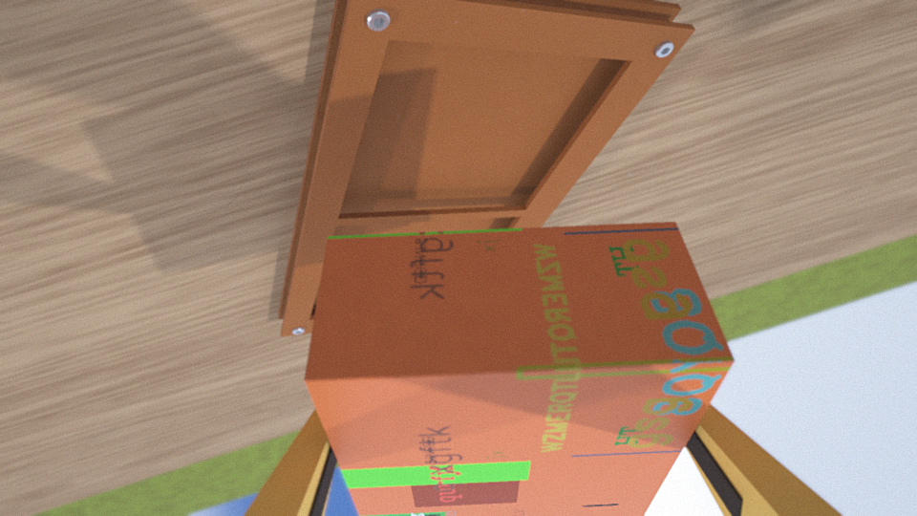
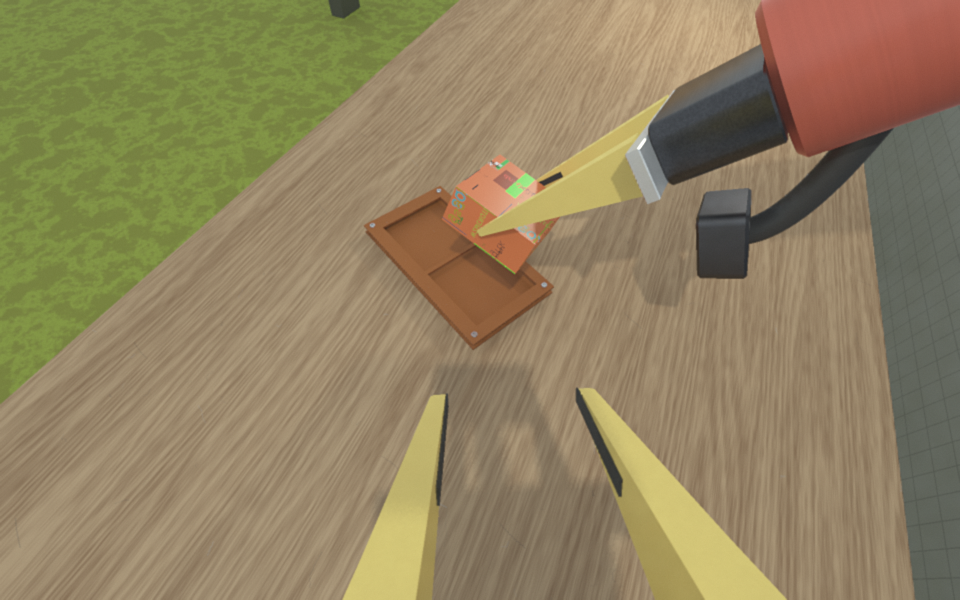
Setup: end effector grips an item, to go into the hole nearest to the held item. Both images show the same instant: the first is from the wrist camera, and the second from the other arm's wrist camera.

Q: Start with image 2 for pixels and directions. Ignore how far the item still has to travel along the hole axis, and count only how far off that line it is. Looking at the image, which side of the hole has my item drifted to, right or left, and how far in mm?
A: Right, 9.5 mm
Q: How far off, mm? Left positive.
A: -9.5 mm
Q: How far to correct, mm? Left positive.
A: 9.5 mm
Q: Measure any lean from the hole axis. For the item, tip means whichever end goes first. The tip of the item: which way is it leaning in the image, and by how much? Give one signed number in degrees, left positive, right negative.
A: 20°
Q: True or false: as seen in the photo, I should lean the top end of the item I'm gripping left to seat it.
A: True
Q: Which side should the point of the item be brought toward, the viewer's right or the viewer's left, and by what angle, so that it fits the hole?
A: The viewer's right, 20°
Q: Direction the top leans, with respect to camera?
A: Away from the camera.
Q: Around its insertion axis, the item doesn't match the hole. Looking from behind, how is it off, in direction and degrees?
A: Counter-clockwise by 19°
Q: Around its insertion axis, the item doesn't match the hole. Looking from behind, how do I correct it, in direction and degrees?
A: Clockwise by 19°
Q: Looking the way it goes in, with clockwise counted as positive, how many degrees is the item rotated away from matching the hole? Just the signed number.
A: -19
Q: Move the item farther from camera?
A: No
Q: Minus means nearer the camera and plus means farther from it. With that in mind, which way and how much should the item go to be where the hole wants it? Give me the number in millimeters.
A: -7.0 mm
